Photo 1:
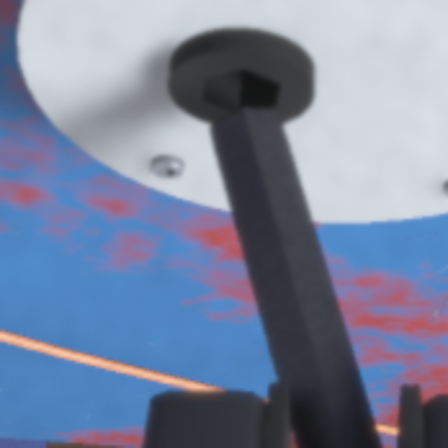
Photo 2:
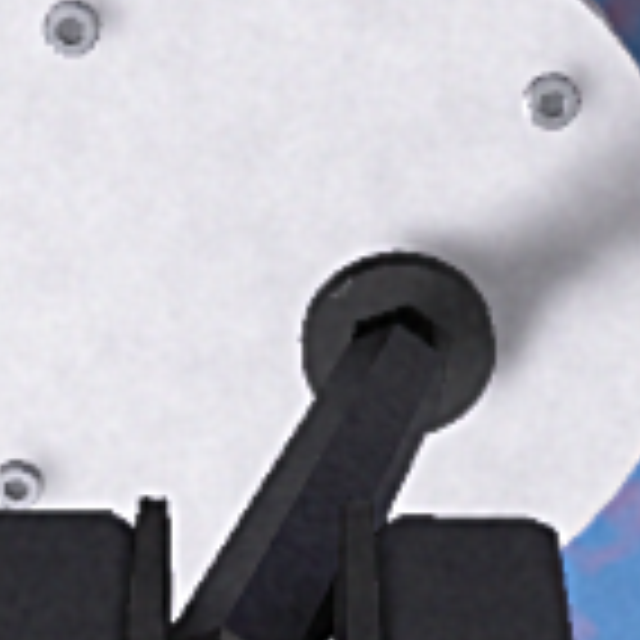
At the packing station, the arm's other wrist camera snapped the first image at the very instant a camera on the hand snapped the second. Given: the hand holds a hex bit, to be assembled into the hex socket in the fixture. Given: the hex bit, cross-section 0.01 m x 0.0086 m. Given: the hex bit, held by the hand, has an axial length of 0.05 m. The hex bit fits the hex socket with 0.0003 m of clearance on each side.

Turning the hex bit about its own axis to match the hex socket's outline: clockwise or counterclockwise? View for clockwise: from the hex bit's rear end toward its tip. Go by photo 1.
Clockwise
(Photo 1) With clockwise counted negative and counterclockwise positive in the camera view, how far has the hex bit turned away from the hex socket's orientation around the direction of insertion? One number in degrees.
+8°
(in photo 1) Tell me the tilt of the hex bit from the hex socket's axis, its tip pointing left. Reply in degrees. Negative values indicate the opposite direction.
17
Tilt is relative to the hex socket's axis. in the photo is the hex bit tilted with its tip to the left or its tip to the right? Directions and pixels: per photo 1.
left
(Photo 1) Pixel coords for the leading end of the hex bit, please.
(244, 125)
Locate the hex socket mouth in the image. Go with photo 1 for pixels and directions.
(241, 92)
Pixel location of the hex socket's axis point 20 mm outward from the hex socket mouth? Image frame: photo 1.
(233, 240)
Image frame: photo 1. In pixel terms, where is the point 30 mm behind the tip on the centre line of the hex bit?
(311, 353)
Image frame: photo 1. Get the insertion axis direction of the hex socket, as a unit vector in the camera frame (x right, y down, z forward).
[0.01, -0.90, 0.44]
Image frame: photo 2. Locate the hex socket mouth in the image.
(398, 354)
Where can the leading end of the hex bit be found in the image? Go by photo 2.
(396, 371)
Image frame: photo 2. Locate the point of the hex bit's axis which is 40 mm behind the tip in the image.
(265, 609)
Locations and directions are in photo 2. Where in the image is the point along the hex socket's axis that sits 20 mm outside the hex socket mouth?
(413, 464)
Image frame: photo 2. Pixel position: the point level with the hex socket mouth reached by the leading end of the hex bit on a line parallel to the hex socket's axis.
(393, 349)
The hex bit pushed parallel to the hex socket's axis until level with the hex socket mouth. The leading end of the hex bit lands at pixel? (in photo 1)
(245, 94)
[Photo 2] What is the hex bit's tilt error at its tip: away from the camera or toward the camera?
The tip is off by 4° away from the camera.
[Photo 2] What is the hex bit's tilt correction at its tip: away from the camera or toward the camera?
The tip needs 4° toward the camera.
